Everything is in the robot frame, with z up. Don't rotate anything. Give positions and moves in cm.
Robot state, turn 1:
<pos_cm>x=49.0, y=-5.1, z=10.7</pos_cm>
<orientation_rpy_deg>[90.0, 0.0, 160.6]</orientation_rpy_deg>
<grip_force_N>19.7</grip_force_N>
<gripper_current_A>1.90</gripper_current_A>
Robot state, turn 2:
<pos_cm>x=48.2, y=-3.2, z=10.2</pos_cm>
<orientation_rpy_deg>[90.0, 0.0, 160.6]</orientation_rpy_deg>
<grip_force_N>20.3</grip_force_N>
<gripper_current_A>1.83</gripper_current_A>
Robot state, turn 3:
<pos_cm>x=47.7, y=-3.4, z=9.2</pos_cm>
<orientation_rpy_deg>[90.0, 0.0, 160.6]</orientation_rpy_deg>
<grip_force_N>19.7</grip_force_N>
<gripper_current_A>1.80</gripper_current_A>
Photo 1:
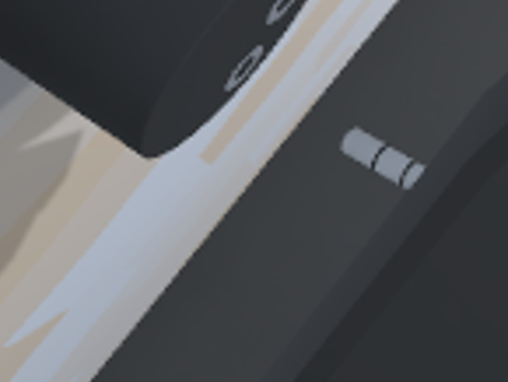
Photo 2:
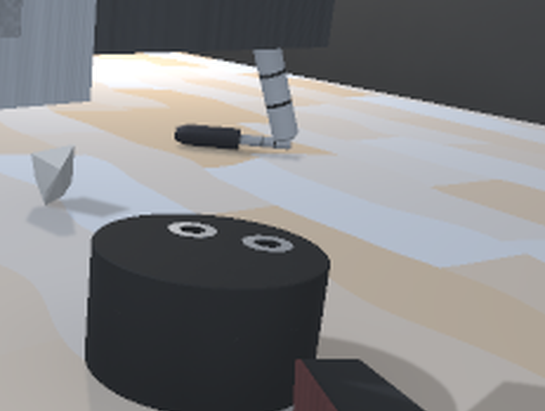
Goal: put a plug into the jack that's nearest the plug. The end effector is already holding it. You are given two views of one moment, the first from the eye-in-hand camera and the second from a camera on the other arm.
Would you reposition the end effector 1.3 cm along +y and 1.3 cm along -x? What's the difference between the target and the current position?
x=-1.3, y=1.3, z=0.0
